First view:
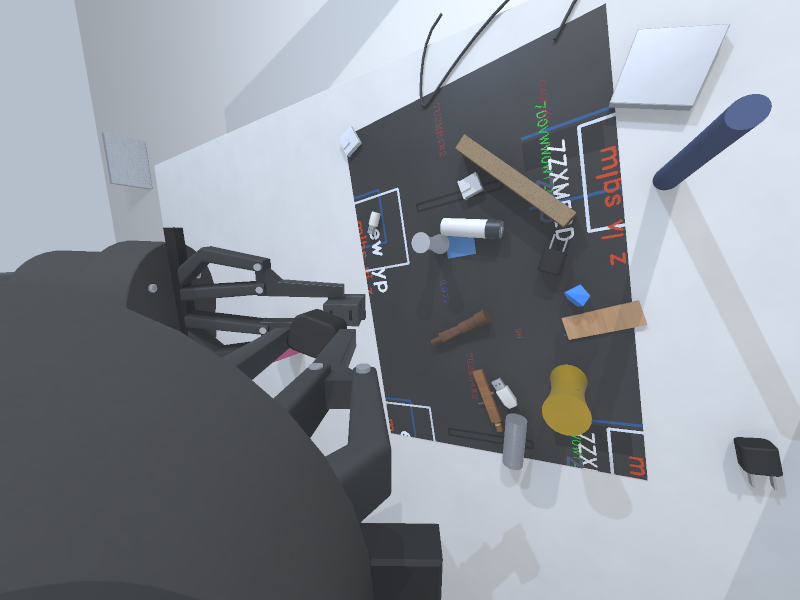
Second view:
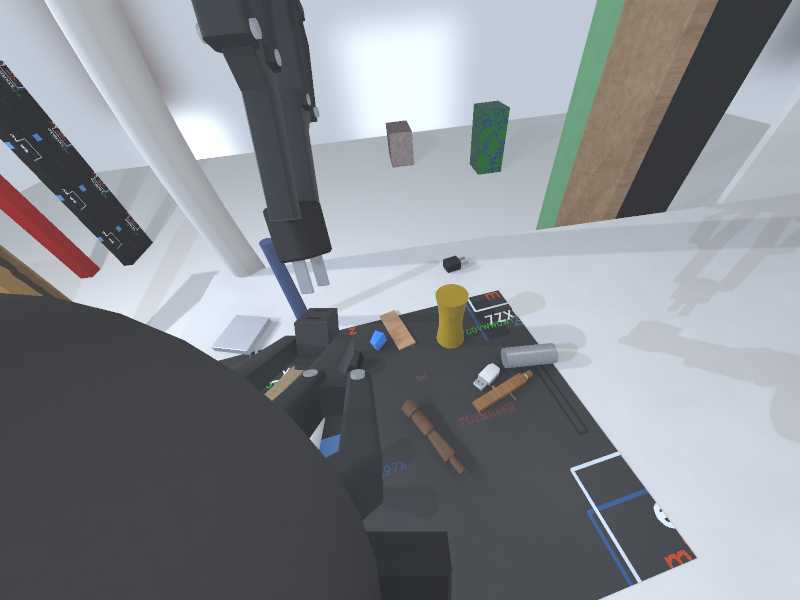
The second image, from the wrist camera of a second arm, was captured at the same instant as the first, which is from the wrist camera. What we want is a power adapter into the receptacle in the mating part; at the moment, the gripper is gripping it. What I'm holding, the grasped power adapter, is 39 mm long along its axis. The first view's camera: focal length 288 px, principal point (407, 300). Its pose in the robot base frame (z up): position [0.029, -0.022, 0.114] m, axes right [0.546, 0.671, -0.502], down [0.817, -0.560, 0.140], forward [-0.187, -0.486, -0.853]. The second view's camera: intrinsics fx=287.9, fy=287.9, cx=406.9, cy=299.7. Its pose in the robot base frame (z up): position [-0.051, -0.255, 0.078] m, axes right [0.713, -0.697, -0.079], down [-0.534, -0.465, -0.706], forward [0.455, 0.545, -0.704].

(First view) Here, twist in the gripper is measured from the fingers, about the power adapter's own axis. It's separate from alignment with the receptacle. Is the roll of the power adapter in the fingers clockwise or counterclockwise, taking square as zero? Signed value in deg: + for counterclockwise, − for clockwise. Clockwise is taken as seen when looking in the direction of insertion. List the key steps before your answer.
Across its tip, its midline runs from (323, 319) to (344, 328)
Square in the fingers, that would run from (322, 323) to (345, 324)
So it's rolled about 21° clockwise
=> -21

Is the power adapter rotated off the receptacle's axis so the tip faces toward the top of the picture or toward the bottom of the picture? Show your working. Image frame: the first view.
Tip at (333, 323)
30 mm back along its center line: (317, 333)
If it were straight, that would be at (319, 343)
The difference has a component of 9.8 px toward the top of the picture
At about 1.82 px/mm, that's 9.8 / 1.82 = 5.4 mm
Its tail end leans asin(5.4 / 30) = 10° that way, so its tip points toward the bottom of the picture
=> Down

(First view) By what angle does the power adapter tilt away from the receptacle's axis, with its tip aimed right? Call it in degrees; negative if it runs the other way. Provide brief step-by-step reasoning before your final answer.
Tip at (333, 323)
30 mm back along its center line: (317, 333)
If it were straight, that would be at (319, 343)
The difference has a component of 1.6 px left
At about 1.95 px/mm, that's 1.6 / 1.95 = 0.8 mm
Its tail end leans asin(0.8 / 30) = 2° that way, so its tip points right
=> 2

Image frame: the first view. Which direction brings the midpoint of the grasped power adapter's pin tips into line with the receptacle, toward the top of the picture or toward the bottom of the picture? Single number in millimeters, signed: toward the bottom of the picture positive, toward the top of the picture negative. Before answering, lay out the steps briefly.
Tip at (333, 323), receptacle at (340, 315)
Gap along the axis ≈ 12.9 mm
Pushed straight in, it lands at (338, 317)
Its miss has a component of 1.5 px toward the bottom of the picture
Scale that way ≈ 1.45 px/mm
Offset = 1.5 / 1.45 = 1.0 mm
=> -1.0

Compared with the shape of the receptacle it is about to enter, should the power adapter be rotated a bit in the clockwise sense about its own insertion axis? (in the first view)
No

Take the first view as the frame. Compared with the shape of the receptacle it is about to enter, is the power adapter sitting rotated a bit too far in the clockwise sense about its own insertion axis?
Yes
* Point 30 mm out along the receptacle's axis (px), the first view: (328, 332)
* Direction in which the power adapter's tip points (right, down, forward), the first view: [0.03, -0.09, 1.00]
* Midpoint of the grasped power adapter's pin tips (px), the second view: (316, 289)
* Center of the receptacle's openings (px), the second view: (317, 314)
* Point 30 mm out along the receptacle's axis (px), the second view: (311, 253)
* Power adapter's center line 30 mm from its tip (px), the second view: (297, 225)
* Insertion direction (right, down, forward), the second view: [0.01, 0.97, 0.25]
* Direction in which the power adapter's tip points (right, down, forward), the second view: [0.19, 0.94, 0.28]
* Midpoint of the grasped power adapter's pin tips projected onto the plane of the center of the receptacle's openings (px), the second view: (318, 315)
